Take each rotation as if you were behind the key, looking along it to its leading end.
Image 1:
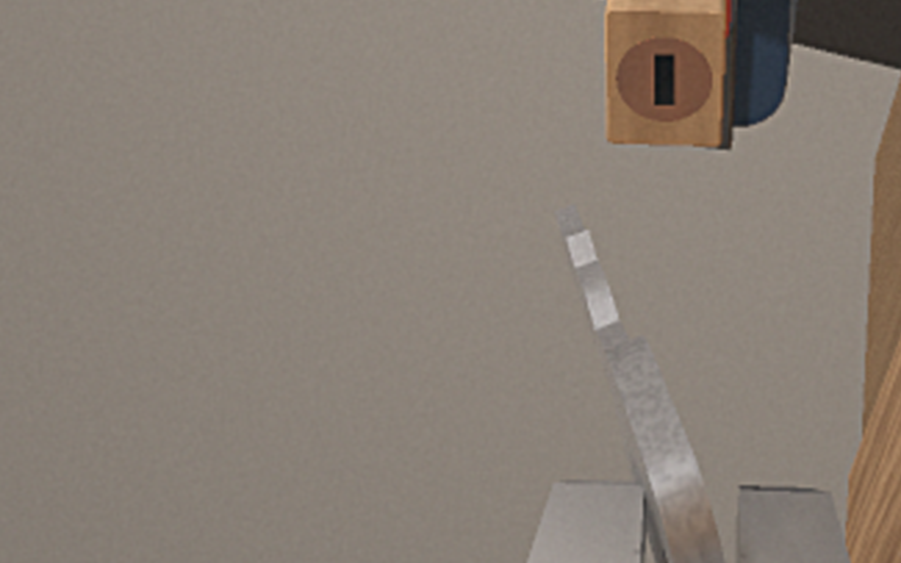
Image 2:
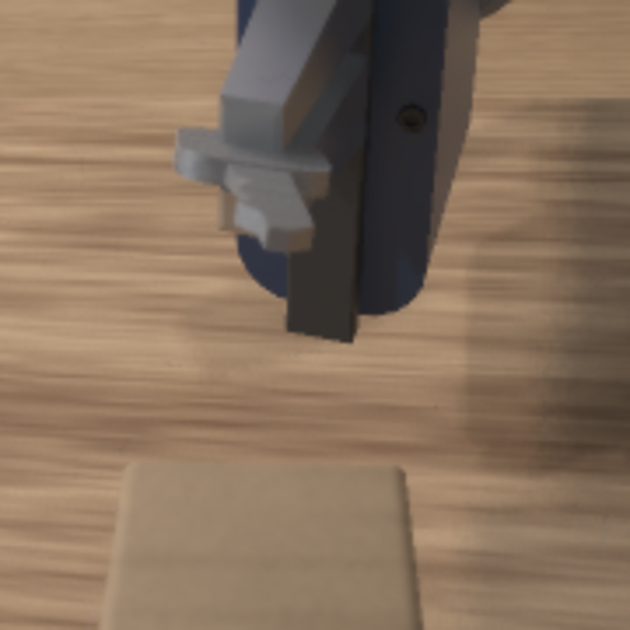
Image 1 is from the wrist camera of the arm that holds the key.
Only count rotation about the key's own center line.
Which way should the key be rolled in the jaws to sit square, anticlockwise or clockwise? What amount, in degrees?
11 deg clockwise
